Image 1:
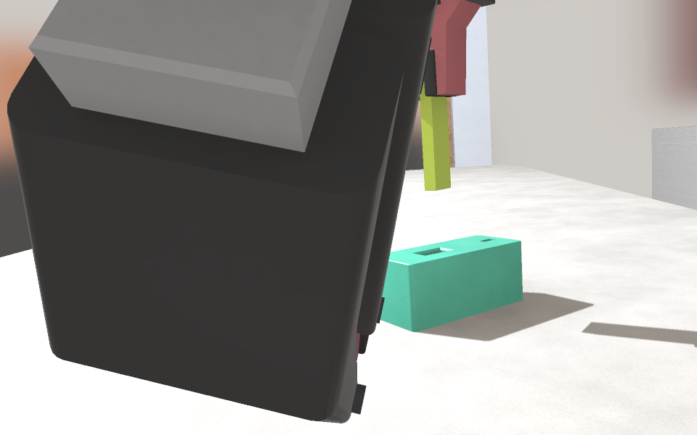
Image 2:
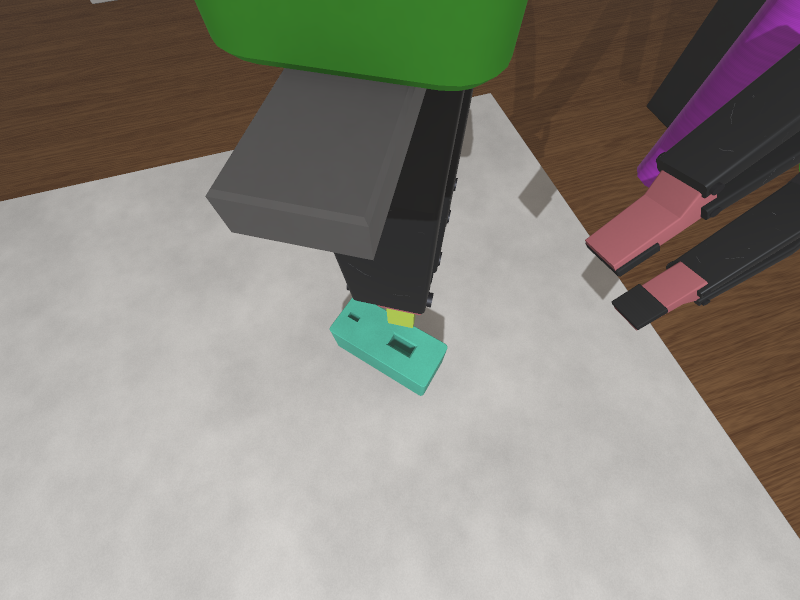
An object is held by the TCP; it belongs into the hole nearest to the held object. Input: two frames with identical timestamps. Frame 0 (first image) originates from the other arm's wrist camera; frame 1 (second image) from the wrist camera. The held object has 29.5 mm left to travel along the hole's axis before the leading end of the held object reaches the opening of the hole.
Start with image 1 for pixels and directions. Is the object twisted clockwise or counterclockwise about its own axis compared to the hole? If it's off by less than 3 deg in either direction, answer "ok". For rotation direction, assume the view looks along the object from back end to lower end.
counterclockwise
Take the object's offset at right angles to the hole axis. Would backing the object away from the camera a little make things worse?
No
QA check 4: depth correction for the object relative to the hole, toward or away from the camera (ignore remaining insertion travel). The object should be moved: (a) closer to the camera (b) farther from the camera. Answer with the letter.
b
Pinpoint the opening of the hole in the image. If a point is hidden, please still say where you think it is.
(433, 251)
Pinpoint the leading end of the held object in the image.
(438, 189)
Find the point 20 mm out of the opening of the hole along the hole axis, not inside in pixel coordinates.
(431, 209)
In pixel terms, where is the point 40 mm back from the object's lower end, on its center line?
(433, 101)
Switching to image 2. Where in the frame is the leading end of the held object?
(401, 320)
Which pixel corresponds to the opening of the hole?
(401, 344)
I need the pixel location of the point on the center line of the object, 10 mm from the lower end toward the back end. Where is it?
(401, 313)
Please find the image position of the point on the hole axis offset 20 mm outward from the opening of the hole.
(401, 333)
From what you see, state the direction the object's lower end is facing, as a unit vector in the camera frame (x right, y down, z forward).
[0.01, 0.44, 0.90]
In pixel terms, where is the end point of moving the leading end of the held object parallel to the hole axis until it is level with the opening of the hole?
(401, 338)
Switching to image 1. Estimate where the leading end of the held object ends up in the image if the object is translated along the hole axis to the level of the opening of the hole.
(441, 251)
